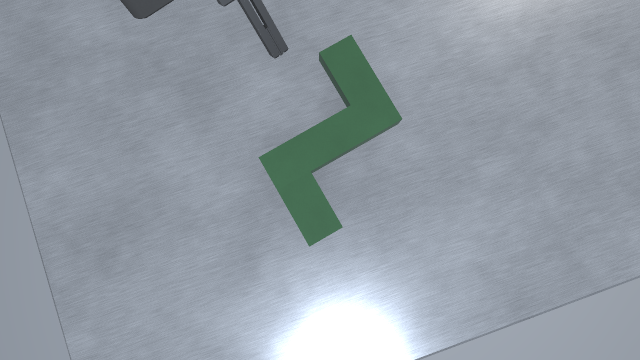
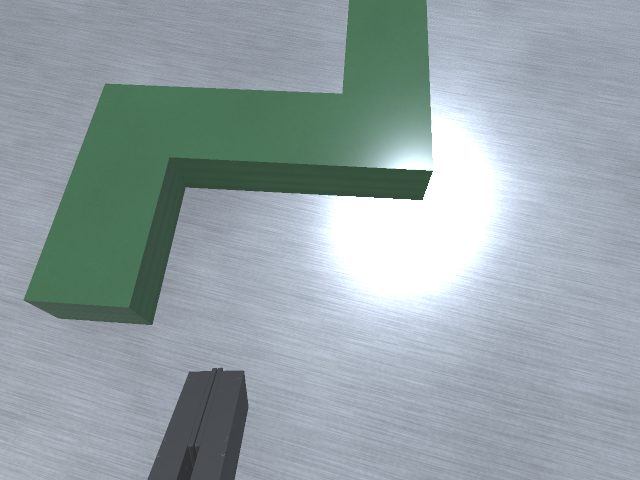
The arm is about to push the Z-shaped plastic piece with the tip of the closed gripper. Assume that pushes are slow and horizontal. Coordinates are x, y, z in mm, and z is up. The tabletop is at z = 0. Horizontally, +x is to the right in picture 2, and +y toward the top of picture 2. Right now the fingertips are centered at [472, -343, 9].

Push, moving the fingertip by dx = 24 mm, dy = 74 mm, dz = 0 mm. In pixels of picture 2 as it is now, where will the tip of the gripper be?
[325, 121]

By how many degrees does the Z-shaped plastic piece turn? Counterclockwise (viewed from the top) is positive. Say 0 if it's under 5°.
15

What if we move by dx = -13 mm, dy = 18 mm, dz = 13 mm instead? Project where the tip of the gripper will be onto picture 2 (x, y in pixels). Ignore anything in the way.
[153, 289]

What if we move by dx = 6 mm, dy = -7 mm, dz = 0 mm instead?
[245, 420]

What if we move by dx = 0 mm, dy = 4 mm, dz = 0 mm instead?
[222, 366]
